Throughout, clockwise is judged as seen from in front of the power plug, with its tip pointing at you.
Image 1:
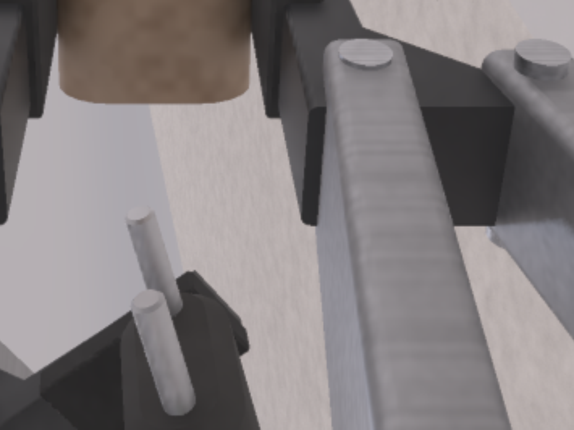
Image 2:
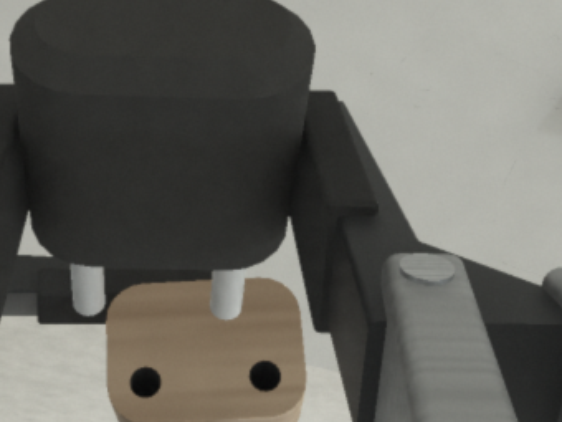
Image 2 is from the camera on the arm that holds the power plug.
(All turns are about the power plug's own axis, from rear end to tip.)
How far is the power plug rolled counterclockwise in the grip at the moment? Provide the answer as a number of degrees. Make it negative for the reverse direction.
1
